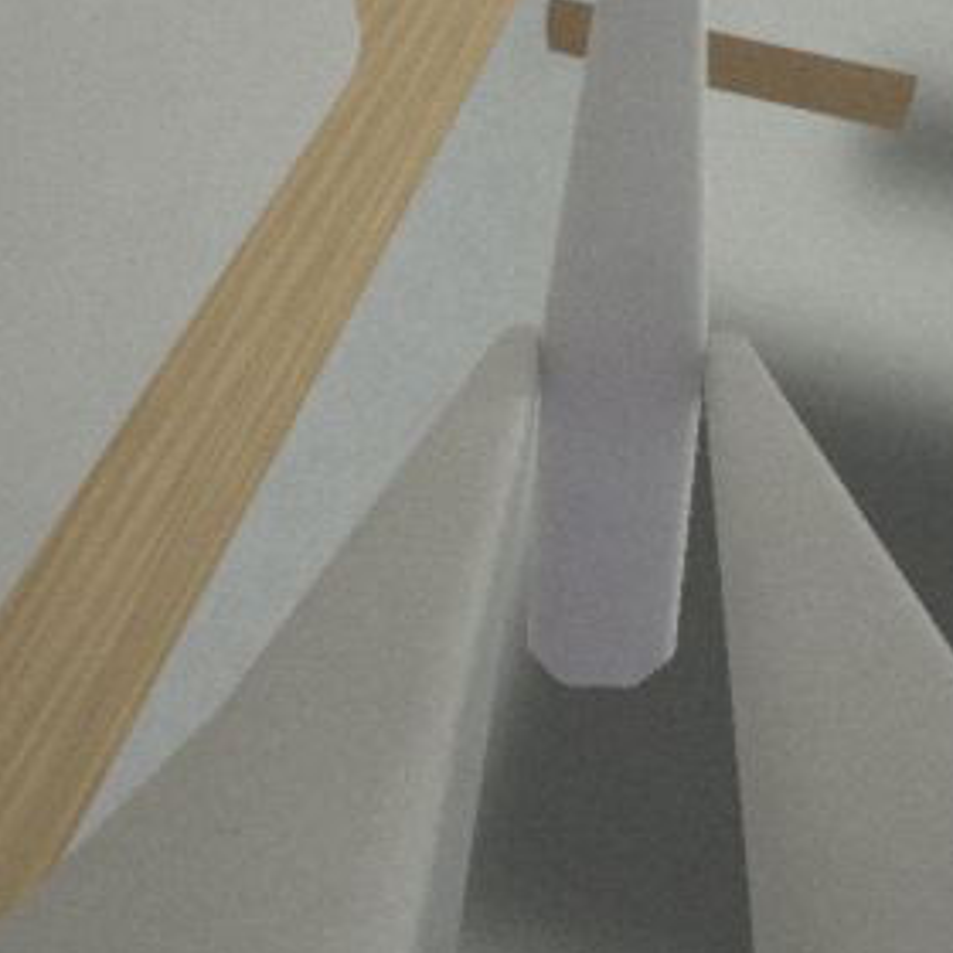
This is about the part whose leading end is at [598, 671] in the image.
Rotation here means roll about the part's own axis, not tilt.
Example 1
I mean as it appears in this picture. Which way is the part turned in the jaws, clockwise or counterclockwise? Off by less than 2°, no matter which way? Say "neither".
Counterclockwise
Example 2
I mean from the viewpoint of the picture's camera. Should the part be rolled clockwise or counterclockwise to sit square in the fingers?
Clockwise
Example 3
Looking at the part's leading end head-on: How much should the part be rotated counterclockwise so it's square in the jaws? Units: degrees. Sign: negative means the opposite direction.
4
